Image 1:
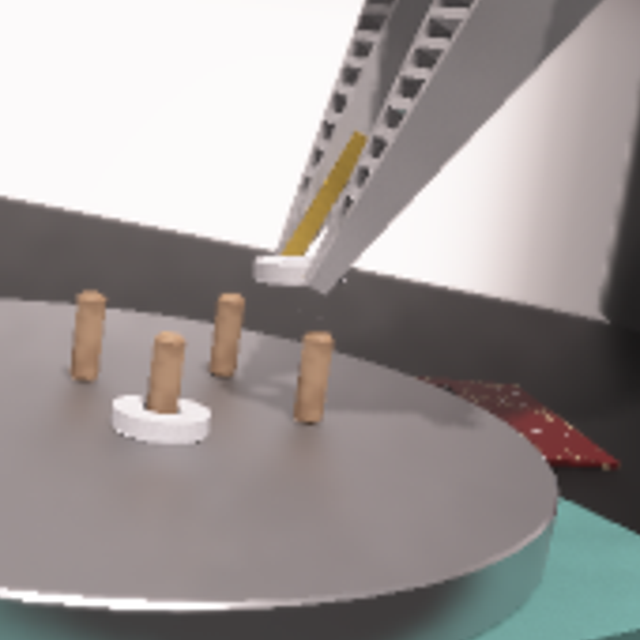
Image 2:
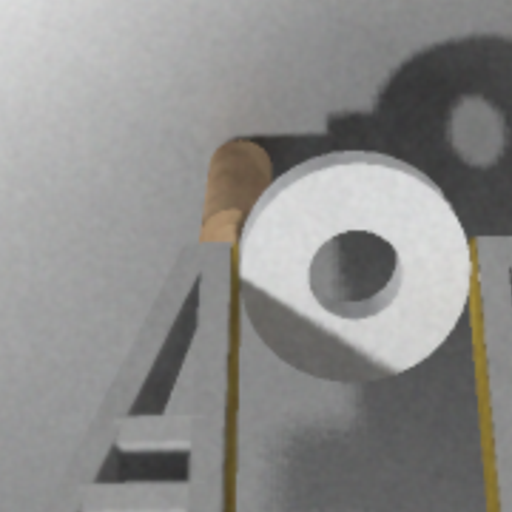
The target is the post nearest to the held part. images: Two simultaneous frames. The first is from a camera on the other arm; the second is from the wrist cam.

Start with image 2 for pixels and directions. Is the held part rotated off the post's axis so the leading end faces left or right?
Left
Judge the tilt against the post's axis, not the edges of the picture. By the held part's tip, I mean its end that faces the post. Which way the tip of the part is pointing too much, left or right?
It points too much to the left.
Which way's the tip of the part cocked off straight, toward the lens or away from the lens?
Away
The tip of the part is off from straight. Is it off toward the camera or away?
away
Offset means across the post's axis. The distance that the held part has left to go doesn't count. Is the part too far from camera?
No
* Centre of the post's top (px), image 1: (319, 333)
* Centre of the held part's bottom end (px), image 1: (299, 280)
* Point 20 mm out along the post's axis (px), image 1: (333, 240)
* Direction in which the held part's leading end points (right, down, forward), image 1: [-0.03, 0.98, 0.19]
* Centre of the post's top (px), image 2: (233, 245)
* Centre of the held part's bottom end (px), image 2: (351, 258)
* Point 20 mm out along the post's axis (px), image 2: (224, 346)
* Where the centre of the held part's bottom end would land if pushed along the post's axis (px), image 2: (349, 216)
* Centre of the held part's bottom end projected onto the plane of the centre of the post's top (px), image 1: (293, 320)
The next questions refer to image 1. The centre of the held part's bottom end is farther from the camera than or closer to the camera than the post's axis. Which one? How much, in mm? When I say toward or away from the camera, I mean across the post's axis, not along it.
Farther, 9.3 mm
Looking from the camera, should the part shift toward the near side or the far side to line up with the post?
Near side
